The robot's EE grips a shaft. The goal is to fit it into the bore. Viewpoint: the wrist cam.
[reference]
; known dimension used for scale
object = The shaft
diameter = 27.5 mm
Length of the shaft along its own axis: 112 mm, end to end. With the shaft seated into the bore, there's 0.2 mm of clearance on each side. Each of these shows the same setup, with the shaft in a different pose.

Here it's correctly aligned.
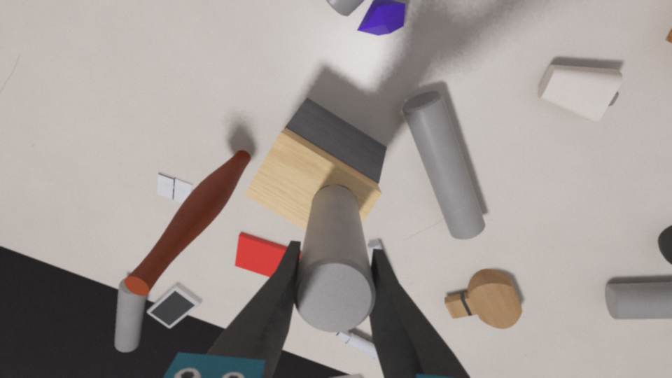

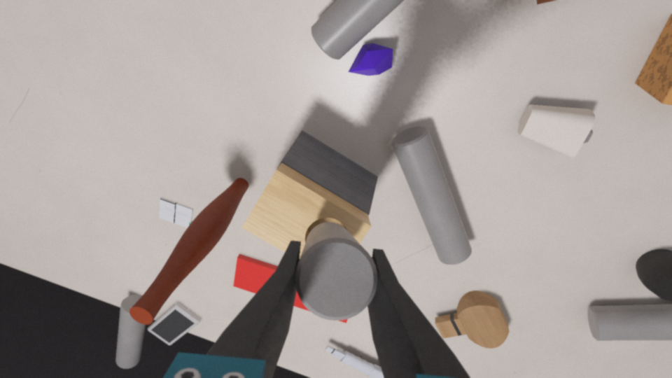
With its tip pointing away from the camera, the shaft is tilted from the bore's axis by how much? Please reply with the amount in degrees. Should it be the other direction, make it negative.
14
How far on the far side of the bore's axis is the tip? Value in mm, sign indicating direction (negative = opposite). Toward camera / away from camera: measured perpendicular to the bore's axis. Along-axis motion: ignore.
-1
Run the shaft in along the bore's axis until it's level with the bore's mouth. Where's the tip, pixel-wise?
(329, 237)

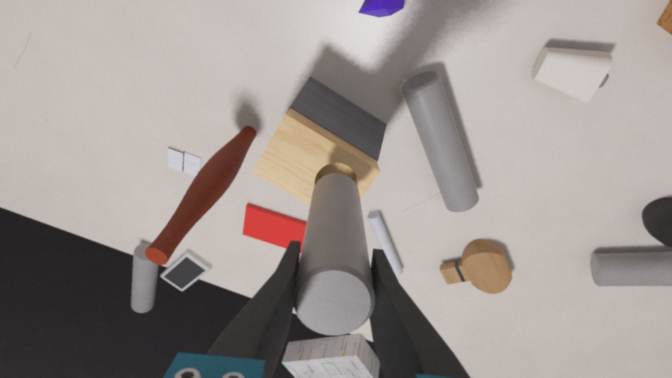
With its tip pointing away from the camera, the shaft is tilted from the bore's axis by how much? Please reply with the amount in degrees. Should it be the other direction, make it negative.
0
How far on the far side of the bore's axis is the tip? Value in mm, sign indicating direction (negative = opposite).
0
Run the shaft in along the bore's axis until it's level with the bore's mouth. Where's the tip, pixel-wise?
(336, 184)

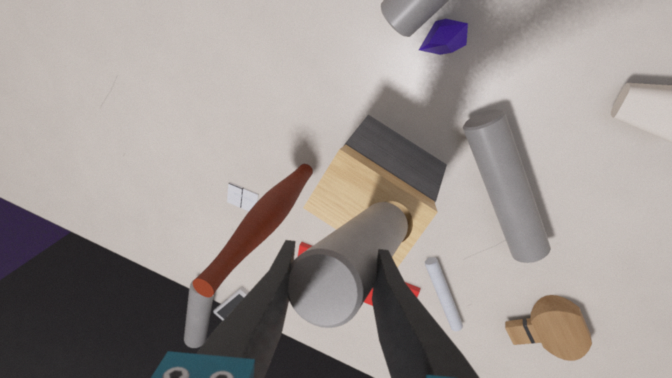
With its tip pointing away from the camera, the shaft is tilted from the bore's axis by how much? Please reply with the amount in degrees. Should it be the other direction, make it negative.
4
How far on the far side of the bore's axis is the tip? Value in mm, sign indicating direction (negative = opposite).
-1
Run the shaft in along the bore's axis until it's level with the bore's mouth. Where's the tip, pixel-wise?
(384, 221)

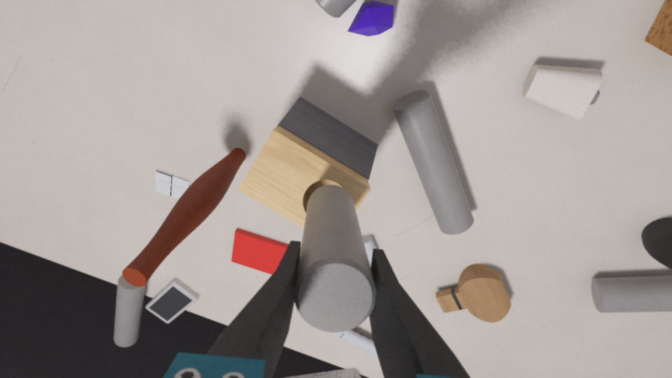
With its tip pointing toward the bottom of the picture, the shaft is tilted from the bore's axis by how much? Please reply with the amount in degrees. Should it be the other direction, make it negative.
0
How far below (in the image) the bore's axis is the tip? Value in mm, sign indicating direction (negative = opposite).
0
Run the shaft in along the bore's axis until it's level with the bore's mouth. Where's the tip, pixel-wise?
(330, 202)

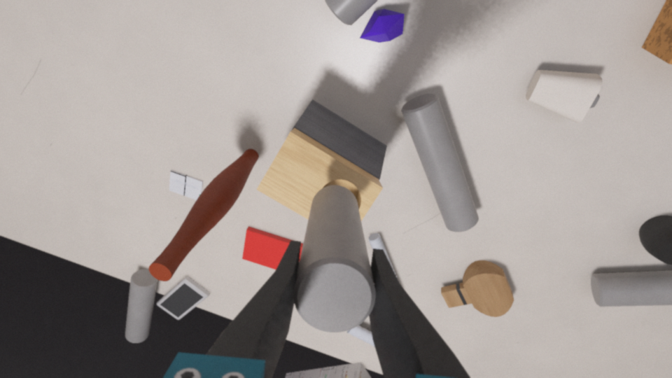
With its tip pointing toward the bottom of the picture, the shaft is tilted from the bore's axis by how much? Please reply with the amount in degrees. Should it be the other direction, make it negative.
0
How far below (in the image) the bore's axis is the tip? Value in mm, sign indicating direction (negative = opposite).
-2
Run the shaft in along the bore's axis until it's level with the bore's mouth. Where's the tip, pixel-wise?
(334, 197)

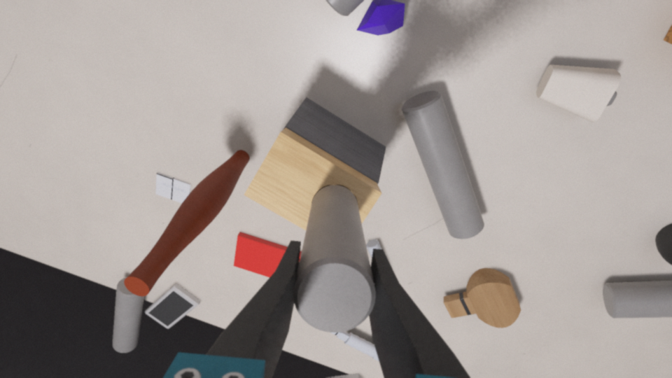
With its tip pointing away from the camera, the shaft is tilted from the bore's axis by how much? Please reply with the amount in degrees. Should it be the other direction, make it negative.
0
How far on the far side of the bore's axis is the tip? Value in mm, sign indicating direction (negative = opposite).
0
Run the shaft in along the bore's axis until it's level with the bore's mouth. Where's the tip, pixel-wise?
(334, 207)

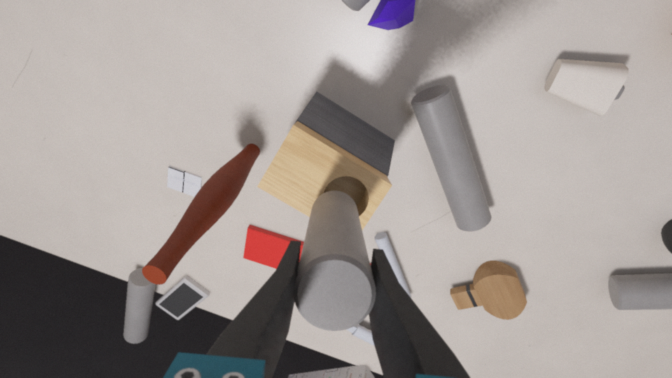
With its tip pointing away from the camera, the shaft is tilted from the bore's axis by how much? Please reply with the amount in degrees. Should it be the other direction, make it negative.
3
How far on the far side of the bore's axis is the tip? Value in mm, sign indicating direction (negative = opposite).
7
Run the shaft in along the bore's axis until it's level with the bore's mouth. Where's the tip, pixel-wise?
(334, 209)
